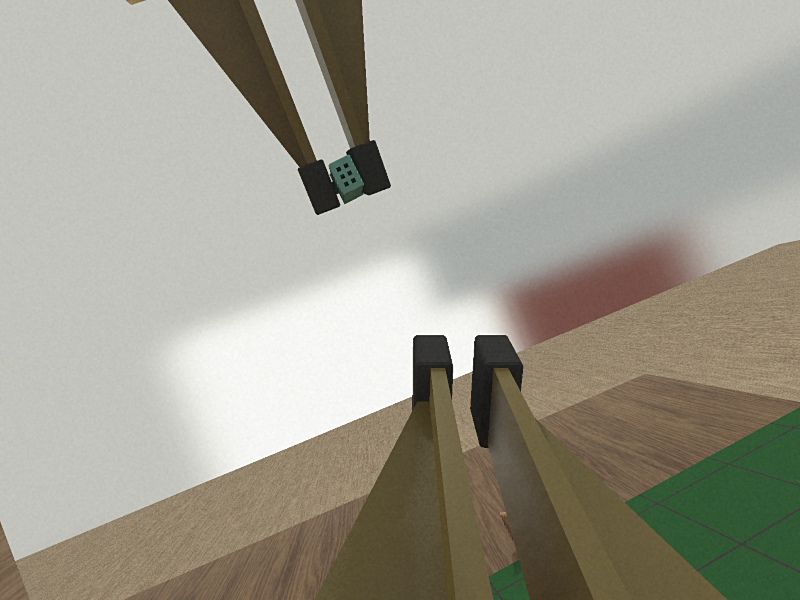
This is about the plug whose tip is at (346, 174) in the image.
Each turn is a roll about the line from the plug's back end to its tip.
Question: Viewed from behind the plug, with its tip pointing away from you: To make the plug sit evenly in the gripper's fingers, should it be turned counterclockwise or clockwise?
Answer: Counterclockwise
